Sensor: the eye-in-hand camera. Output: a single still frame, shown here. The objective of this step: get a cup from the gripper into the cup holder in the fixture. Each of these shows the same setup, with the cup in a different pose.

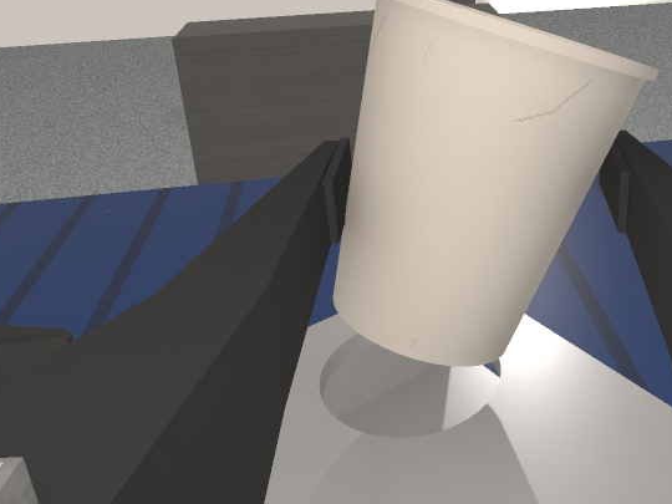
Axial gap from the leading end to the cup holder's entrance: 15.8 mm

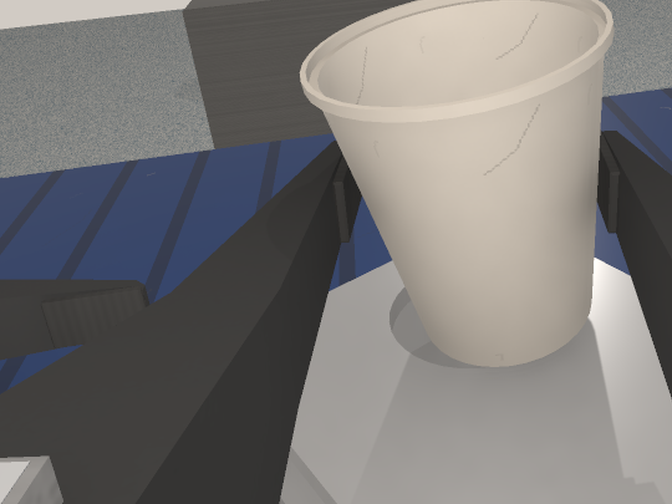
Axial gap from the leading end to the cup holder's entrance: 2.5 mm

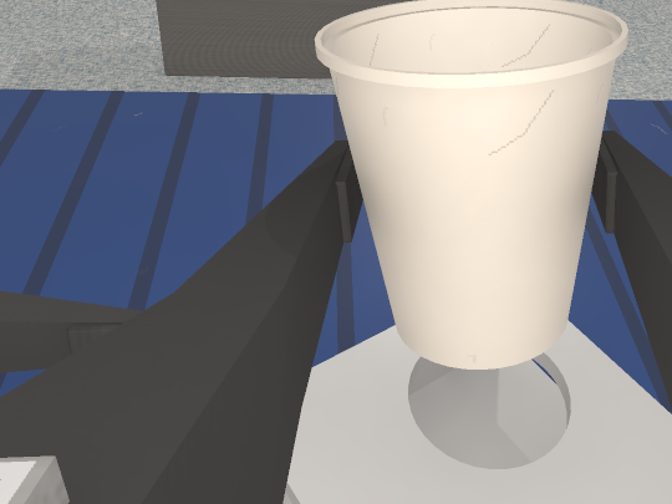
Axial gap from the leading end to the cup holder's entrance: 28.4 mm

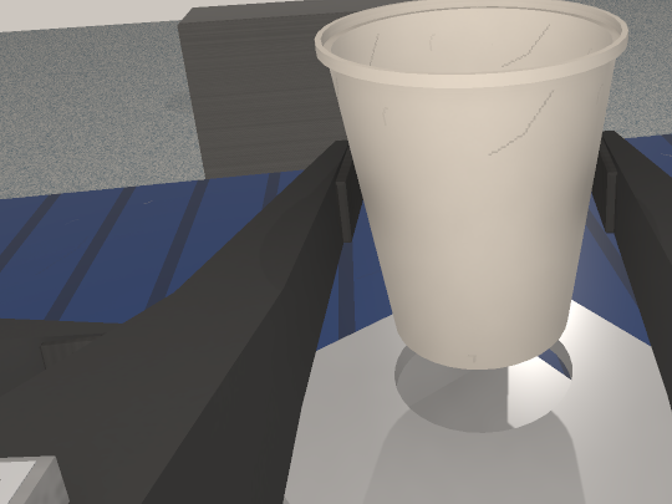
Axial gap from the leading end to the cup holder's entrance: 13.6 mm

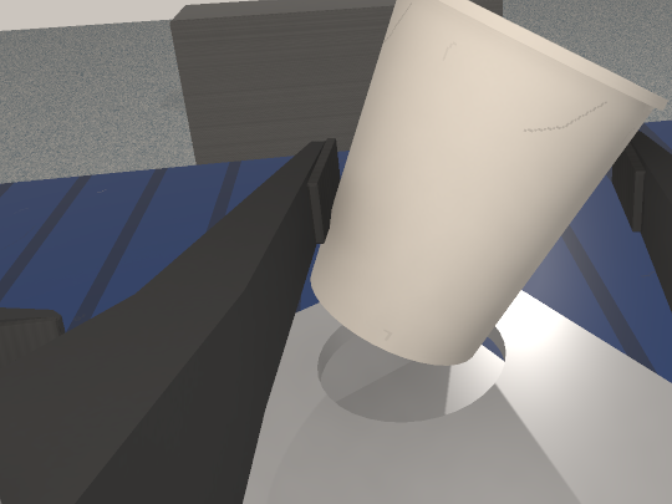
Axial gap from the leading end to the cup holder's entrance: 10.9 mm
